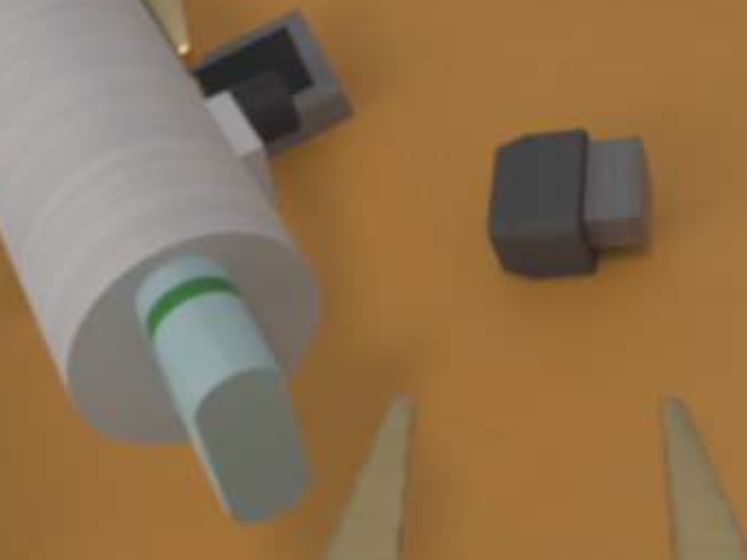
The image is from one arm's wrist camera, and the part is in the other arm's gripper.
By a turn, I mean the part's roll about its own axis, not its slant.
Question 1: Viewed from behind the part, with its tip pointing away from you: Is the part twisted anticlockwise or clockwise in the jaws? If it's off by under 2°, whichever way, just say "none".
anticlockwise
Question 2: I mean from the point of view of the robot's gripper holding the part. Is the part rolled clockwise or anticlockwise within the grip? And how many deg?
12° anticlockwise
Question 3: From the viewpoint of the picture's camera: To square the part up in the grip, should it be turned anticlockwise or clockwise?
anticlockwise
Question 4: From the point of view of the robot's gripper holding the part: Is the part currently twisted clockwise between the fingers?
no
